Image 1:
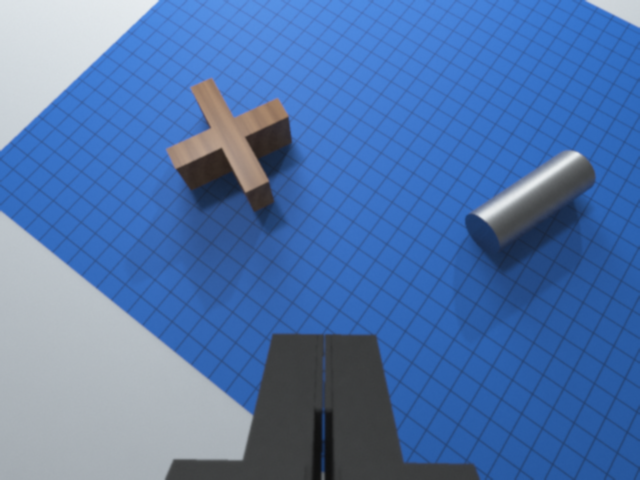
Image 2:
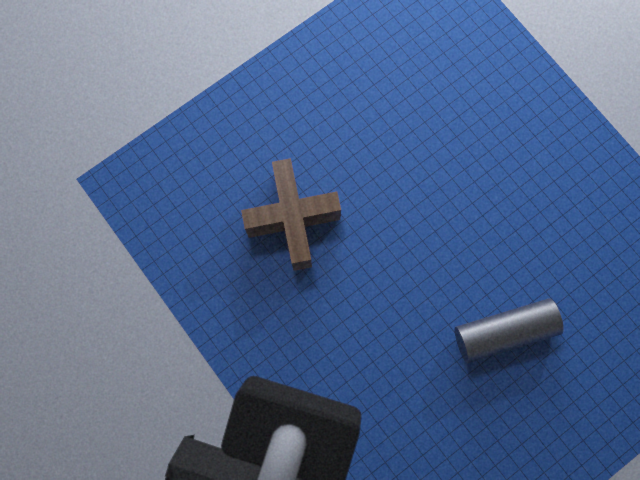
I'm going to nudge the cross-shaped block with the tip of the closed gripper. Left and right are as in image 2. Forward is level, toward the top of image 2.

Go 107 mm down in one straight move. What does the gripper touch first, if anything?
Nothing
